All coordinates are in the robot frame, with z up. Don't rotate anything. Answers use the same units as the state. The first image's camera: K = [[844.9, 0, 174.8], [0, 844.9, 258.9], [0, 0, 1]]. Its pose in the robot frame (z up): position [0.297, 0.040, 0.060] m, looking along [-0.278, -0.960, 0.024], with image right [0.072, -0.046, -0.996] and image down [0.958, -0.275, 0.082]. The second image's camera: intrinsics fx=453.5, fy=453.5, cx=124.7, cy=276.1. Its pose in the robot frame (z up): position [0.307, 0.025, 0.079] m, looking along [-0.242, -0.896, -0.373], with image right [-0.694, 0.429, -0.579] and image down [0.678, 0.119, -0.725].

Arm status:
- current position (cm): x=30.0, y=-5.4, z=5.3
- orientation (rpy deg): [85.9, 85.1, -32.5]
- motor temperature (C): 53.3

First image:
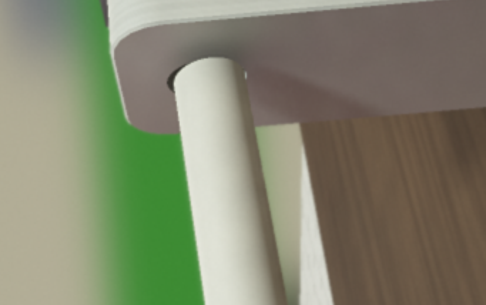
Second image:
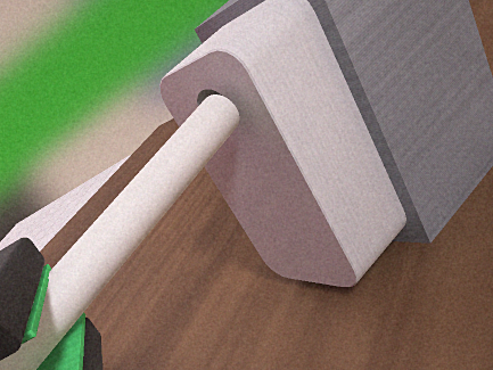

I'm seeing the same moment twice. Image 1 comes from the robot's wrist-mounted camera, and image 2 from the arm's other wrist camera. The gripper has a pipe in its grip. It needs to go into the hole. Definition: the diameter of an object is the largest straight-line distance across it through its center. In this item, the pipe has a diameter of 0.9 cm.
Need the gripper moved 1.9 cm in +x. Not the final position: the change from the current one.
x=1.9, y=0.0, z=0.0
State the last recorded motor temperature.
53.3 C
